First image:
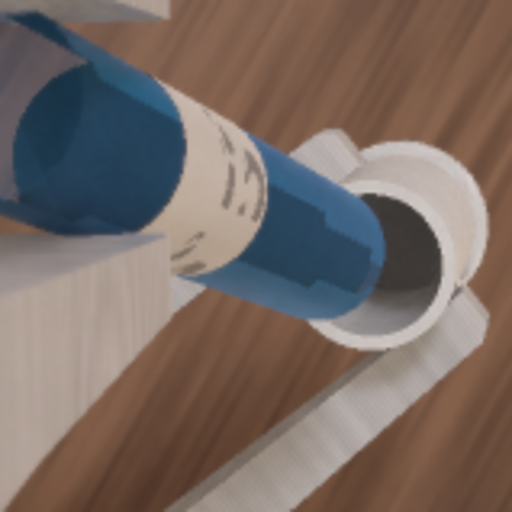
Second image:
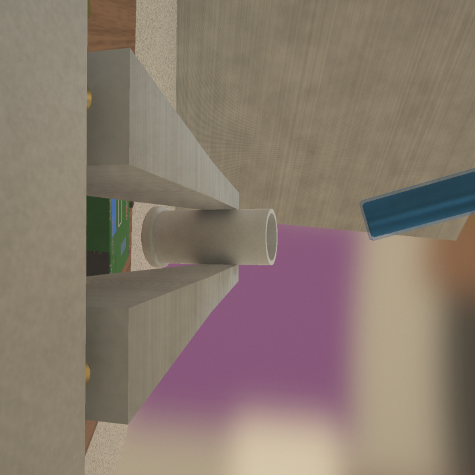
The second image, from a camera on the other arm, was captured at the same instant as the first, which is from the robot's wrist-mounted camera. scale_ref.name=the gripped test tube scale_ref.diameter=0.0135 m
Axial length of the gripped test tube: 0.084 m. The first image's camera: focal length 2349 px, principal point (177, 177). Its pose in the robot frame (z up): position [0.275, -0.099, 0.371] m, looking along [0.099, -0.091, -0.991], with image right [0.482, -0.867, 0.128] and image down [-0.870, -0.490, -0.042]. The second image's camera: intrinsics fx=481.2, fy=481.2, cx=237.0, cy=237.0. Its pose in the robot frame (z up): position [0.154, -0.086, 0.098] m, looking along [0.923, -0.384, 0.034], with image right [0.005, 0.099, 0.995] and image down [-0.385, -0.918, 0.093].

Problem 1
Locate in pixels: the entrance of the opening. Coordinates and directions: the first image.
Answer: (370, 265)
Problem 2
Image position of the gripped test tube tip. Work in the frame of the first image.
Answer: (320, 253)
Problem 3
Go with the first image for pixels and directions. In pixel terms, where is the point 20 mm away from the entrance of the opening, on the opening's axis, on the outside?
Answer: (351, 288)
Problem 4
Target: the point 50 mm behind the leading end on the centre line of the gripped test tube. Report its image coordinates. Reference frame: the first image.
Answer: (156, 179)
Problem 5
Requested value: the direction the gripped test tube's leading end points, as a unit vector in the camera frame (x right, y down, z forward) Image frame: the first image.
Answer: [0.31, 0.15, 0.94]
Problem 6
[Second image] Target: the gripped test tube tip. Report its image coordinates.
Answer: (364, 221)
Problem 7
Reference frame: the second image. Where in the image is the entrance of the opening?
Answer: (271, 236)
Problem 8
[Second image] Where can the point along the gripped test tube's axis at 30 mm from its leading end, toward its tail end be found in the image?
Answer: (462, 194)
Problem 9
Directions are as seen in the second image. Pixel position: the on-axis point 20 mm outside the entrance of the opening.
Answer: (332, 236)
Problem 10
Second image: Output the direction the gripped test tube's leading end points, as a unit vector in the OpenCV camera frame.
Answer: [-0.93, 0.27, 0.24]
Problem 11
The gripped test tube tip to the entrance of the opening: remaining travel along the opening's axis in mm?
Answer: 30.0 mm
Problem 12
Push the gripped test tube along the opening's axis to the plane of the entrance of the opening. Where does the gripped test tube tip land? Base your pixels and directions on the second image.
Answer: (272, 222)
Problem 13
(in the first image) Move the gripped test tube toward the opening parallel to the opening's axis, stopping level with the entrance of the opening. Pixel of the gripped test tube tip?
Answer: (352, 222)
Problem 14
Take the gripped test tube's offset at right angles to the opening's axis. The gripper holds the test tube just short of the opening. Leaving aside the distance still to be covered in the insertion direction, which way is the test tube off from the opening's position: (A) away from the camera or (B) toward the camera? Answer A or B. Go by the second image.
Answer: A
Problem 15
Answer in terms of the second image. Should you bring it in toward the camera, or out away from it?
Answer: In toward the camera
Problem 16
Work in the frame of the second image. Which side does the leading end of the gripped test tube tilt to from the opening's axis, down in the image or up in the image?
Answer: down
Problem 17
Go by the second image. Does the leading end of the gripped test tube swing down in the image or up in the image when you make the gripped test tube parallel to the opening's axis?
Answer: up
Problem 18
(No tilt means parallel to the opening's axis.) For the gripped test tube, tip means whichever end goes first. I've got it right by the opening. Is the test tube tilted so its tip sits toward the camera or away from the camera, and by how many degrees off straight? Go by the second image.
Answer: Tip toward the camera, 2.0°
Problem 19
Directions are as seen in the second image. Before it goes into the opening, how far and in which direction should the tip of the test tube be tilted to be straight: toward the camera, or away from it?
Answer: 2.0° away from the camera
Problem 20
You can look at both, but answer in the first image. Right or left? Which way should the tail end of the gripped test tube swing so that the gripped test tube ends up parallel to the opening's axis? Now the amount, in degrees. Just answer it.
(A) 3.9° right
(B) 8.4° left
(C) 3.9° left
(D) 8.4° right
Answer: D
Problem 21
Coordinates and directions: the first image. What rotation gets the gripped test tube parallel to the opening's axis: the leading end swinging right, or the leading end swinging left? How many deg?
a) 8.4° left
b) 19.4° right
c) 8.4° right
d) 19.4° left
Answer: a
